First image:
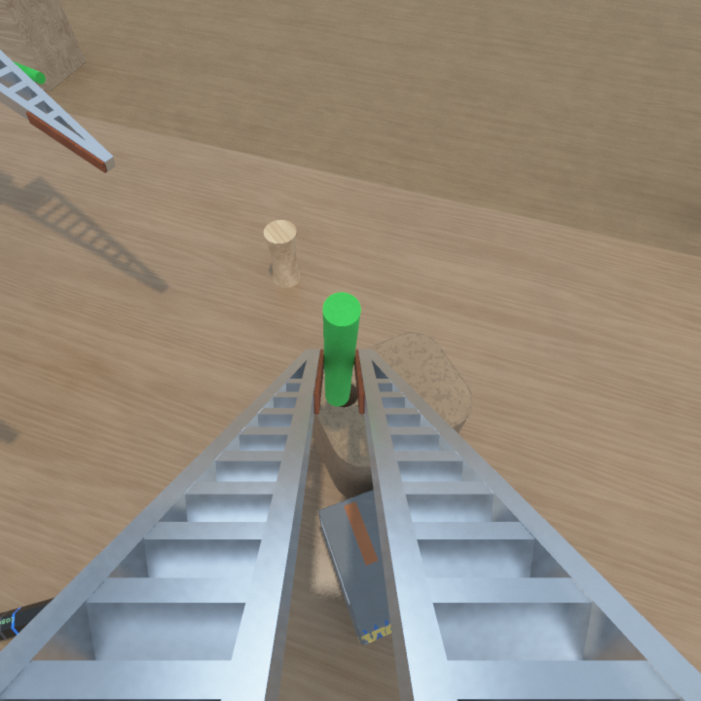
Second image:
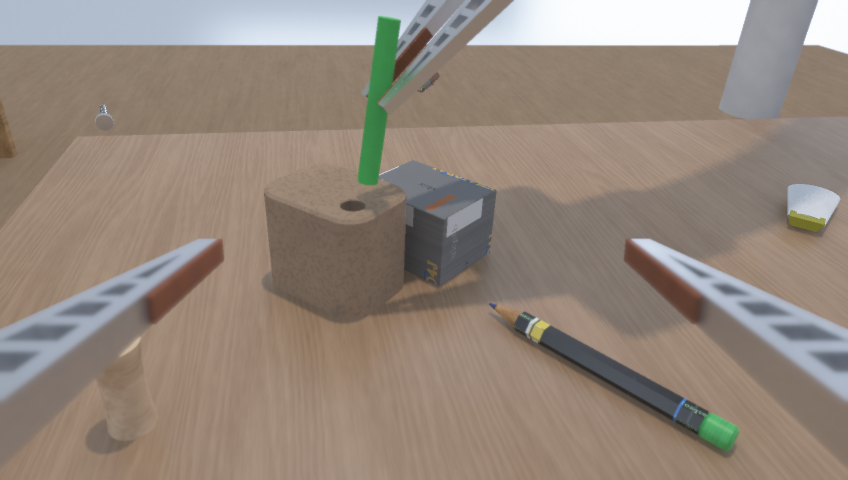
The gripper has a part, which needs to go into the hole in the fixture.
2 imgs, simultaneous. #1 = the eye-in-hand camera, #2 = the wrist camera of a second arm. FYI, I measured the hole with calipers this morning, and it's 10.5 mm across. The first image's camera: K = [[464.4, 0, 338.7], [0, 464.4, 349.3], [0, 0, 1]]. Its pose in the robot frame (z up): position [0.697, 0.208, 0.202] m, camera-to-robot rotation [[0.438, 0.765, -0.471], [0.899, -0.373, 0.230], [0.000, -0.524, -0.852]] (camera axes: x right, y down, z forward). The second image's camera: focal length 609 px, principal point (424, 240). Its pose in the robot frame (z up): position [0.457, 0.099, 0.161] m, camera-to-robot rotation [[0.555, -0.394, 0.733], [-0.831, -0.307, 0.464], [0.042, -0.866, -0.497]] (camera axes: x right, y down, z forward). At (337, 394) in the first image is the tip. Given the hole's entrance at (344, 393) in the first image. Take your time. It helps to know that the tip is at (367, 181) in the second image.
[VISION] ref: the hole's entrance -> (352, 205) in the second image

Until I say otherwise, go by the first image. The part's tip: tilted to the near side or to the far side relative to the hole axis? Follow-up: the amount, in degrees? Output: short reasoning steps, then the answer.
If it were straight, the part would be seen about 26° from end-on
It's seen about 17° from end-on
Its tail end leans 26 - 17 = 9° to the near side, so its tip points to the far side
Answer: 9° to the far side
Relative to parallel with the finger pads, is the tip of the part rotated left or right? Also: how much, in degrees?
1° left
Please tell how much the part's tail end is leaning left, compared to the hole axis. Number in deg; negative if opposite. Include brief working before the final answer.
Tip at (337, 394)
50 mm back along its center line: (340, 333)
If it were straight, that would be at (336, 307)
The difference has a component of 4.2 px right
At about 4.02 px/mm, that's 4.2 / 4.02 = 1.0 mm
Its tail end leans asin(1.0 / 50) = 1° that way, so its tip points left
Answer: -1
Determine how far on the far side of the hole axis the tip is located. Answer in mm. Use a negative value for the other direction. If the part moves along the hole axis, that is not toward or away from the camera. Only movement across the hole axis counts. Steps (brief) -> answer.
The first image: tip at (337, 394), hole at (344, 393)
The second image: tip at (367, 181), hole at (352, 205)
Let g be the gap along the axis, d the offset away from the first image's camera, and s the offset to the right in the first image
s ≈ -2.4 mm
In the first image it looks -0.4 mm out along the axis: 0.44 g + 0.9 d + 0.01 s = -0.4
In the second image it looks 9.3 mm out along the axis: 0.89 g - 0.18 d + 0.41 s = 9.3
Solving: g = 10.4 mm, d = -5.5 mm
Answer: -5.5
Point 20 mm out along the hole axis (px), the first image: (344, 367)
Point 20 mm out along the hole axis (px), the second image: (352, 159)
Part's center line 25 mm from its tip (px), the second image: (375, 121)
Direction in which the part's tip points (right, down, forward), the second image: [-0.16, 0.90, 0.41]
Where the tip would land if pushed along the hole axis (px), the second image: (367, 205)
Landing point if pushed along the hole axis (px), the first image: (337, 407)
